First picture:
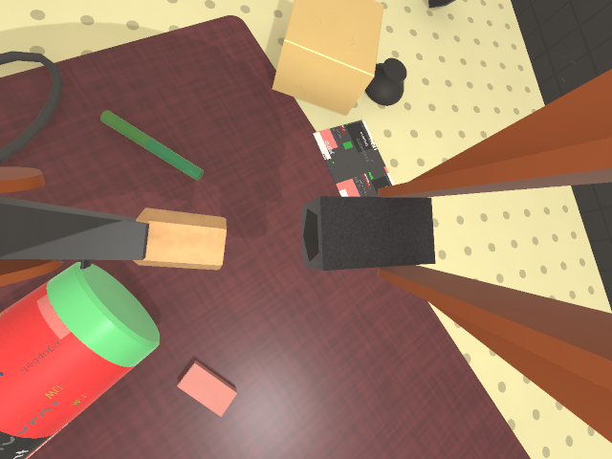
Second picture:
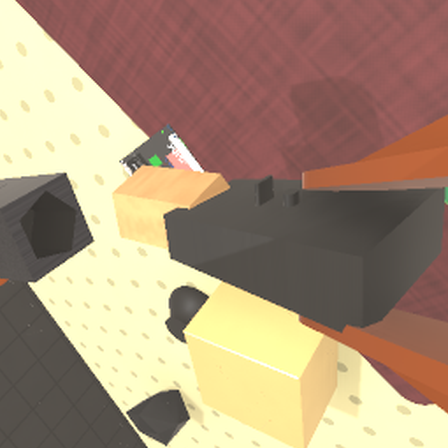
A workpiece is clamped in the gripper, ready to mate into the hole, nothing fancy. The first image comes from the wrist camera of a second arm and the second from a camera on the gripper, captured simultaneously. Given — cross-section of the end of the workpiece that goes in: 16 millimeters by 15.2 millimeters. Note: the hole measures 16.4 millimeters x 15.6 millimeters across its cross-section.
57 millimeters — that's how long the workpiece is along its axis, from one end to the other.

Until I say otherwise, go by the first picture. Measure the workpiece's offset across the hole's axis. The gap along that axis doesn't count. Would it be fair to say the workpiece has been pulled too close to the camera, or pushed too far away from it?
pushed
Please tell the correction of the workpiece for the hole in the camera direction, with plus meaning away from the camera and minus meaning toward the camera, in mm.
-7 mm
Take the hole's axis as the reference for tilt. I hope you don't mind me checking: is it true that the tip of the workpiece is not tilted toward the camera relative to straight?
Yes
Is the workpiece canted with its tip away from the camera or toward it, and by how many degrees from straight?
Tip away from the camera, 4°
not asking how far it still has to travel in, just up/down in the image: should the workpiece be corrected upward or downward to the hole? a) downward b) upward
b
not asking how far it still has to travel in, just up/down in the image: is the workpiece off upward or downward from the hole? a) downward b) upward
a
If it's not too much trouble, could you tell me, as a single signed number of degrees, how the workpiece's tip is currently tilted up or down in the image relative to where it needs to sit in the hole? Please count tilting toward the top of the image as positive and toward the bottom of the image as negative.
-7°
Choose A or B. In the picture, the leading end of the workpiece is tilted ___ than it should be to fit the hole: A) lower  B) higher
A
